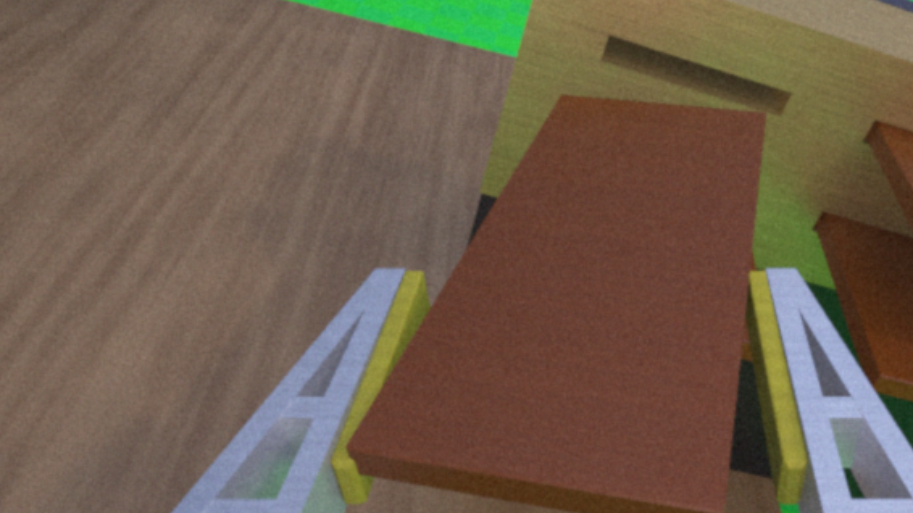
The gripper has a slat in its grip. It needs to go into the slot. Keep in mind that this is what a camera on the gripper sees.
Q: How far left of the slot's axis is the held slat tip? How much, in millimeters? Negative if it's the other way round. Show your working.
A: Tip at [661, 112], slot at [697, 77]
Gap along the axis ≈ 13.0 mm
Pushed straight in, it lands at [659, 74]
Its miss has a component of 37.5 px left
Scale that way ≈ 6.35 px/mm
Offset = 37.5 / 6.35 = 5.9 mm
Answer: 5.9
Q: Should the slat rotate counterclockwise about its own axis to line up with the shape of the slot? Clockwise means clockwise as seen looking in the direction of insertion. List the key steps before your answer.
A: Across its tip, its midline runs from [562, 104] to [765, 122]
Matched to the slot, that would run from [565, 74] to [757, 150]
So it's rolled about 19° counterclockwise
Answer: no
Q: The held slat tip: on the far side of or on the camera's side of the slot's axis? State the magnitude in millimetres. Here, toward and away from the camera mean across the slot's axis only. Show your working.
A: Tip at [661, 112], slot at [697, 77]
Gap along the axis ≈ 13.0 mm
Pushed straight in, it lands at [659, 74]
Its miss has a component of 7.3 px towards the camera
Scale that way ≈ 5.77 px/mm
Offset = 7.3 / 5.77 = 1.3 mm
Answer: camera's side, 1.3 mm
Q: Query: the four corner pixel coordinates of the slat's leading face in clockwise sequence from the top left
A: [561, 93], [766, 111], [764, 132], [562, 114]
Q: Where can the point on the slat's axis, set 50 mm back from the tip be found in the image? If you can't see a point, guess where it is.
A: [570, 372]
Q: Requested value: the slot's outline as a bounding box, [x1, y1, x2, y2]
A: [600, 35, 792, 116]
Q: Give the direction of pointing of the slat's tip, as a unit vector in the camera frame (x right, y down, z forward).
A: [0.19, -0.53, 0.83]
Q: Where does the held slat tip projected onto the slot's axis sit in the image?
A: [703, 116]
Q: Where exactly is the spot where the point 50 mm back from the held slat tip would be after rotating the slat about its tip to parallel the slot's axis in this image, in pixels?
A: [676, 379]
